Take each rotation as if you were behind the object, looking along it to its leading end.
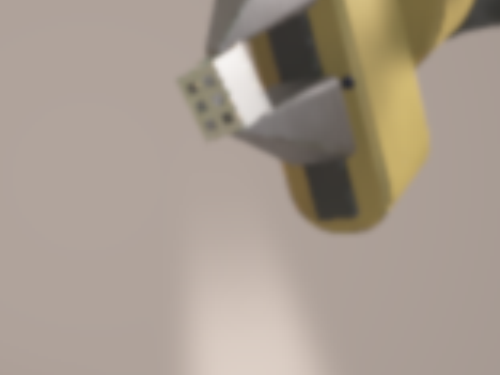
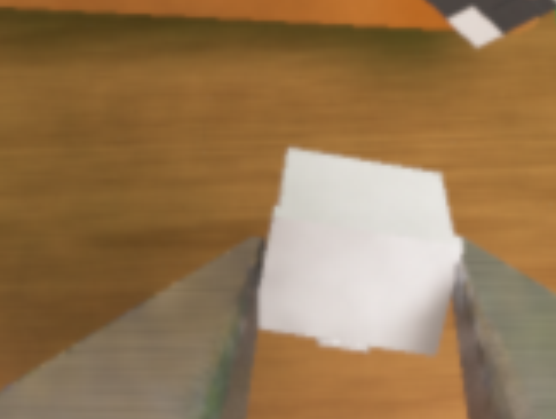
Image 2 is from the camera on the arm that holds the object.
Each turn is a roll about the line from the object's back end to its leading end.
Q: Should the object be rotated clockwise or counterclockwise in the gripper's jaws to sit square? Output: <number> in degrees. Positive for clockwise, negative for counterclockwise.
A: -11

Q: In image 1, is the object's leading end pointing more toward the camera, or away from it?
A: toward
